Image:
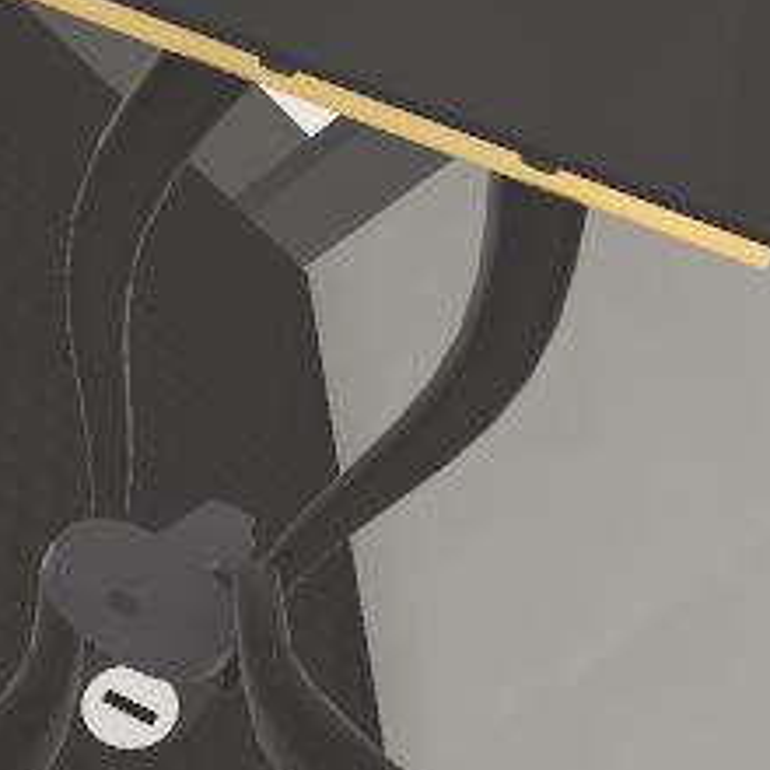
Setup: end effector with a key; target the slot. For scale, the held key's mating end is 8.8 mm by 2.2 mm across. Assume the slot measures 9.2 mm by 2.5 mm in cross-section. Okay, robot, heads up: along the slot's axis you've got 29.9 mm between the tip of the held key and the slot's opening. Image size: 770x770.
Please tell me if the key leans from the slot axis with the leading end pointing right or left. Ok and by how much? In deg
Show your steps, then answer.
Leading end at (242, 520)
30 mm back along its center line: (144, 596)
If it were straight, that would be at (258, 647)
The difference has a component of 113.2 px left
At about 9.75 px/mm, that's 113.2 / 9.75 = 11.6 mm
Its back end leans asin(11.6 / 30) = 23° that way, so its leading end points right
=> right, 23°
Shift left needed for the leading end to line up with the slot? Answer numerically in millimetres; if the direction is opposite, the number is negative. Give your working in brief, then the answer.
Leading end at (242, 520), slot at (130, 707)
Gap along the axis ≈ 29.9 mm
Pushed straight in, it lands at (231, 430)
Its miss has a component of 107.3 px right
Scale that way ≈ 6.72 px/mm
Offset = 107.3 / 6.72 = 16.0 mm
=> 16.0
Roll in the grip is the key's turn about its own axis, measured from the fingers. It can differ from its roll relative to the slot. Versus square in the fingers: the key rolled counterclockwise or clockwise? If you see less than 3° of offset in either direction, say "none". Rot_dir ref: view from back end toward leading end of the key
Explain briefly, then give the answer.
Across its leading end, its midline runs from (233, 514) to (251, 526)
Square in the fingers, that would run from (232, 519) to (252, 521)
So it's rolled about 31° clockwise
=> clockwise
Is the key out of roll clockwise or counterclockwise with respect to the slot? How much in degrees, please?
counterclockwise, 3°
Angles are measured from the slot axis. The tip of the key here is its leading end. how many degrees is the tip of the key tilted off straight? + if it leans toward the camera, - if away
-10°
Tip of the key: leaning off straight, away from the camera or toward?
Away
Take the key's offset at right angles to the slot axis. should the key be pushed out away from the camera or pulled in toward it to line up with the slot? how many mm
pushed out away from the camera, 45.6 mm
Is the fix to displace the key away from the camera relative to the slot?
Yes
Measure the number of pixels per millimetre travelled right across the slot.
6.5
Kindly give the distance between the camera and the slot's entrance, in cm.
21.8 cm
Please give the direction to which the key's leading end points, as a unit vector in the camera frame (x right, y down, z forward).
[0.38, -0.17, 0.91]
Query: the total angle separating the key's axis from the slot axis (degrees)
25°
